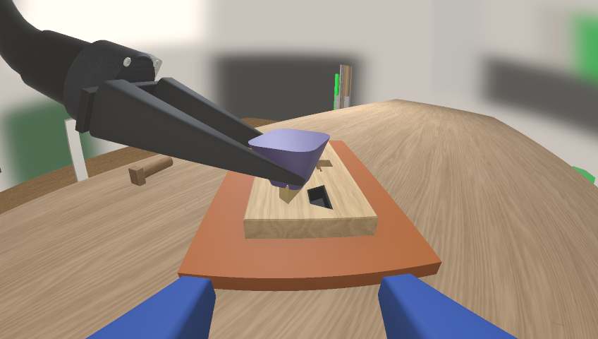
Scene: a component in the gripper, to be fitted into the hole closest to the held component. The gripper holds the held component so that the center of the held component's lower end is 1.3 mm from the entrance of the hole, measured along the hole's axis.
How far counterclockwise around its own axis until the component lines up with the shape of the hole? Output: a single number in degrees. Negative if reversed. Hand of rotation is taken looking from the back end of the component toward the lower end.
26
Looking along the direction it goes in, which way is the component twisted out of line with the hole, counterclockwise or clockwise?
It's twisted 26° clockwise out of line.
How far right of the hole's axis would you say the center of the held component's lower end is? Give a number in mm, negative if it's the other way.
-17.1
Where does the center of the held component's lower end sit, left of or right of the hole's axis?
left
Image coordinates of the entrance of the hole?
(318, 196)
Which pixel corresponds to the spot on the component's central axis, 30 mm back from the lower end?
(291, 147)
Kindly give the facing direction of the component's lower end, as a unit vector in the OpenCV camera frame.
[-0.02, 0.93, 0.38]
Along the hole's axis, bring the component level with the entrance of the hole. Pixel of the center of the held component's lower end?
(290, 196)
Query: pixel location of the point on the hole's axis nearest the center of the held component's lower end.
(318, 194)
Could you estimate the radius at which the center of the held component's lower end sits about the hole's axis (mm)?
17.2 mm
